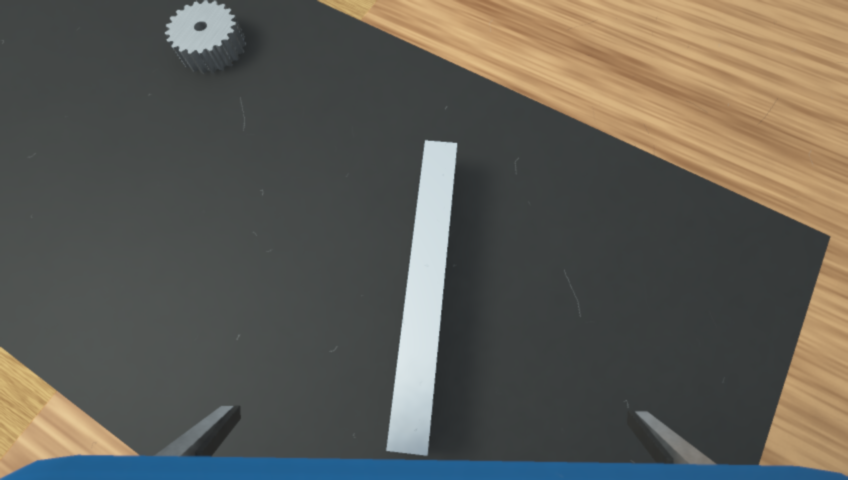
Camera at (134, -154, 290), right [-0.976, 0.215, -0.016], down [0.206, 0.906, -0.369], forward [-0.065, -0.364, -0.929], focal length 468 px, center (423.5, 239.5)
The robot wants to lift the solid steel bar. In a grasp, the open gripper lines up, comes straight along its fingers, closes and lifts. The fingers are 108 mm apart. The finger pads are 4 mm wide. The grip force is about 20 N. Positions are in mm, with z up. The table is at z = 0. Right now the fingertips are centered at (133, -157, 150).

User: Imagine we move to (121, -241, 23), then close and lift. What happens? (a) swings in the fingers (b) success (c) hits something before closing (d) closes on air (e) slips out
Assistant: b

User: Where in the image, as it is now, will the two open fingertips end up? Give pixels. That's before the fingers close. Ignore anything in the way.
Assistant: (332, 266) and (512, 267)
